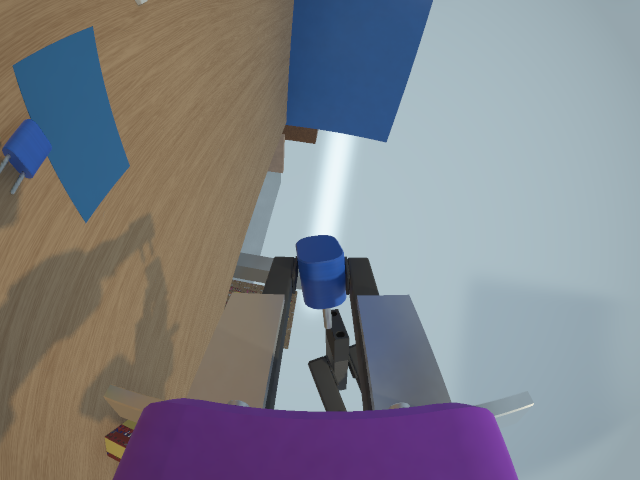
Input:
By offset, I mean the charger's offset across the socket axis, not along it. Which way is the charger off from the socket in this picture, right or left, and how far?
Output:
Left, 6.4 mm
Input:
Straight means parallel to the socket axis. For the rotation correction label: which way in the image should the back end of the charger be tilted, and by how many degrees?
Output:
Right, 3.4°
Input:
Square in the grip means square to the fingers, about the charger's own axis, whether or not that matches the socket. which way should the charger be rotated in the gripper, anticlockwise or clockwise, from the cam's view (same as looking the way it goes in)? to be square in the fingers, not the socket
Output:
clockwise
